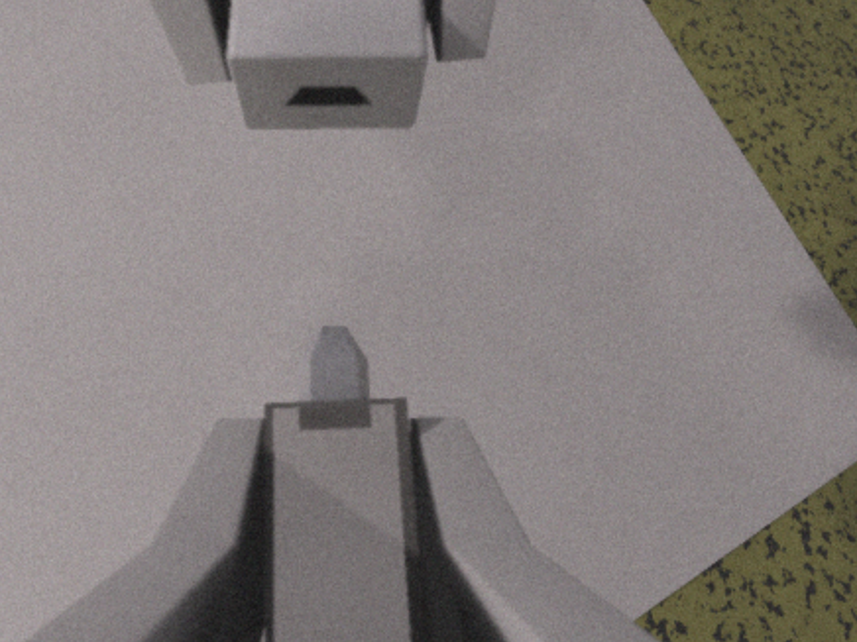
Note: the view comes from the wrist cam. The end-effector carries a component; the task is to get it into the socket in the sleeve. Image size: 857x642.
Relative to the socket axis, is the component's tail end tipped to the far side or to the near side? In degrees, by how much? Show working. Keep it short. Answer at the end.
Tip at (332, 326)
30 mm back along its center line: (341, 592)
If it were straight, that would be at (331, 597)
The difference has a component of 3.2 px to the far side
At about 1.14 px/mm, that's 3.2 / 1.14 = 2.8 mm
Its tail end leans asin(2.8 / 30) = 5° that way, so its tip points to the near side
Final answer: far side, 5 degrees
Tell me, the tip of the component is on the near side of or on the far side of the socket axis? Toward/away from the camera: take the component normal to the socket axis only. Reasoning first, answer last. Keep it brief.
Tip at (332, 326), socket at (328, 96)
Gap along the axis ≈ 25.5 mm
Pushed straight in, it lands at (332, 156)
Its miss has a component of 60.0 px to the far side
Scale that way ≈ 3.96 px/mm
Offset = 60.0 / 3.96 = 15.2 mm
Final answer: far side
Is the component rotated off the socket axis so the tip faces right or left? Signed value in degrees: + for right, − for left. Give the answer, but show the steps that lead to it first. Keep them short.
Tip at (332, 326)
30 mm back along its center line: (341, 592)
If it were straight, that would be at (331, 597)
The difference has a component of 10.2 px right
At about 9.0 px/mm, that's 10.2 / 9.0 = 1.1 mm
Its tail end leans asin(1.1 / 30) = 2° that way, so its tip points left
Final answer: -2
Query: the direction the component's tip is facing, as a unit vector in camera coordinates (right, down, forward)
[-0.04, -0.94, 0.35]
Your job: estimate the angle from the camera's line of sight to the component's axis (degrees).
81 degrees
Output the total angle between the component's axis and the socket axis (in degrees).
6 degrees
